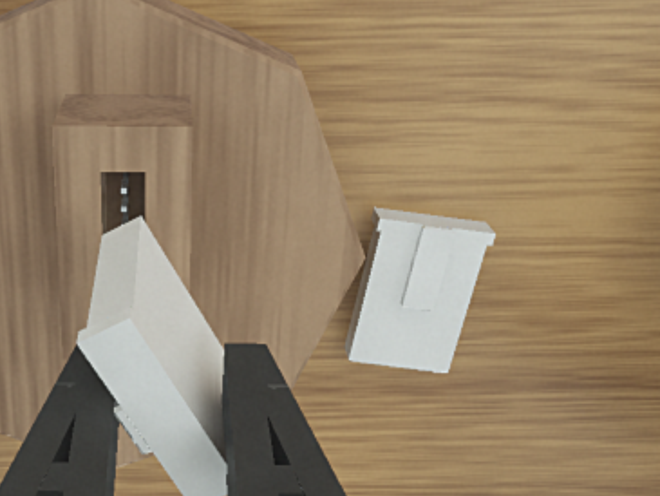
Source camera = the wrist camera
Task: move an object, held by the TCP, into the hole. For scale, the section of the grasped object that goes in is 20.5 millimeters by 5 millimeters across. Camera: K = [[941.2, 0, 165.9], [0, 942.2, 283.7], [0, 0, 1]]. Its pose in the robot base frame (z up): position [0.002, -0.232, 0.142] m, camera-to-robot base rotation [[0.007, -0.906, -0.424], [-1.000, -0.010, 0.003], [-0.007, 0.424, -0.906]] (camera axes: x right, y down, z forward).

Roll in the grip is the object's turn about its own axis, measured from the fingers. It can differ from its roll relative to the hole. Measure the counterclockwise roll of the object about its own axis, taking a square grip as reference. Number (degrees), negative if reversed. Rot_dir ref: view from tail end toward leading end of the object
29.4

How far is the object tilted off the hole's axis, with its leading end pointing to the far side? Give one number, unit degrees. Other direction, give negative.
-3.5

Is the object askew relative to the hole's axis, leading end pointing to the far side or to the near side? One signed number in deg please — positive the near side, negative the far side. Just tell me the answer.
3.5

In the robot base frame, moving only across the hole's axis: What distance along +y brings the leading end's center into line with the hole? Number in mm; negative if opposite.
6

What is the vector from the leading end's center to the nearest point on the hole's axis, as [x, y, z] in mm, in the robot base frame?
[-0.5, 5.6, 0.0]

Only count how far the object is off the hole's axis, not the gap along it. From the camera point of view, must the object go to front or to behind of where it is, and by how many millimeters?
To behind, 1 mm

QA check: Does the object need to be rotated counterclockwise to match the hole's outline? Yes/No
No

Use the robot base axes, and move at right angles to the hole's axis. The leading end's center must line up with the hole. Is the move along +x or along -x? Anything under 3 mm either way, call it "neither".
neither

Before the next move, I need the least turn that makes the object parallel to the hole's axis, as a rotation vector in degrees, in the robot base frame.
[0, 3, 0]

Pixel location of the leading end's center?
(166, 295)

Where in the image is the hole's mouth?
(123, 249)

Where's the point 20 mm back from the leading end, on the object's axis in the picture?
(163, 395)

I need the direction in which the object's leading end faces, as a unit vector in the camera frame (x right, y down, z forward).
[0.01, -0.48, 0.88]

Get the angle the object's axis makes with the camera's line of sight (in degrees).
29.2 degrees

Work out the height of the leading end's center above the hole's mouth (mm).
15 mm

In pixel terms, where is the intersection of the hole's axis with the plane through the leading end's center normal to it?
(117, 298)

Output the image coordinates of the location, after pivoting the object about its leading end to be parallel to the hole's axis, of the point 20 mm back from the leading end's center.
(164, 385)

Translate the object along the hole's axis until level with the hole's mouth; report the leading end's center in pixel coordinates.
(166, 246)

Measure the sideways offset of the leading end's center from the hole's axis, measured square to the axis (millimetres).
6 mm
